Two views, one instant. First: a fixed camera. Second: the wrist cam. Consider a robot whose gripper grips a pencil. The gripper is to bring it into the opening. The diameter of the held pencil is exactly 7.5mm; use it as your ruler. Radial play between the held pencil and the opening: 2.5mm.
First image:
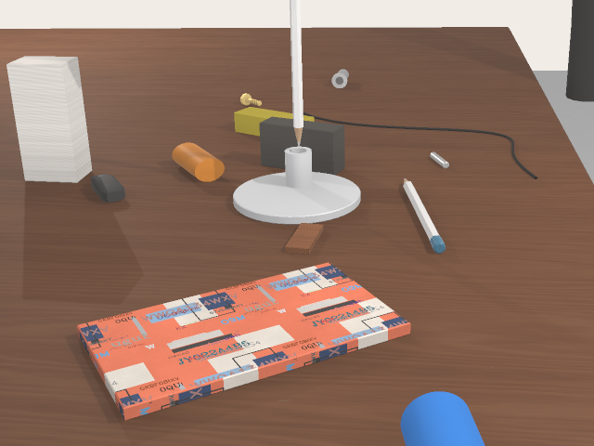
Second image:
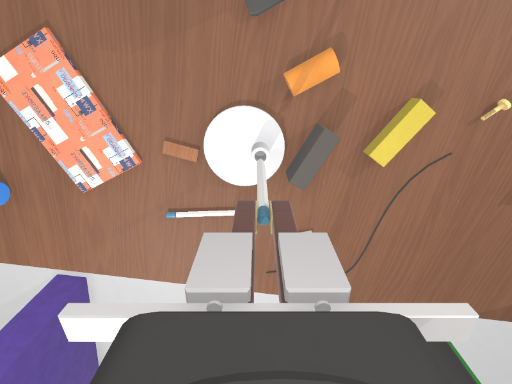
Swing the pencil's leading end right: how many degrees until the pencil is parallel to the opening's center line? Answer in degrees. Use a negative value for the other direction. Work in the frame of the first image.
0
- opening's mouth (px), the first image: [298, 150]
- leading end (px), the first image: [298, 146]
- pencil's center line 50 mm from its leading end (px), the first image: [297, 78]
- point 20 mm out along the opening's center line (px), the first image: [297, 123]
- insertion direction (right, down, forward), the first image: [0.03, 0.92, 0.38]
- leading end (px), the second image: [260, 158]
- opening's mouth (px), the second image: [260, 156]
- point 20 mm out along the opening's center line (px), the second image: [260, 162]
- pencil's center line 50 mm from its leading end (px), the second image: [261, 174]
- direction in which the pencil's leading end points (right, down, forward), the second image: [-0.01, -0.40, 0.91]
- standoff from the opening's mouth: 3.0 mm
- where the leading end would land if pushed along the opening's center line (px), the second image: [260, 157]
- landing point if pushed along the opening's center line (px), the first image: [299, 150]
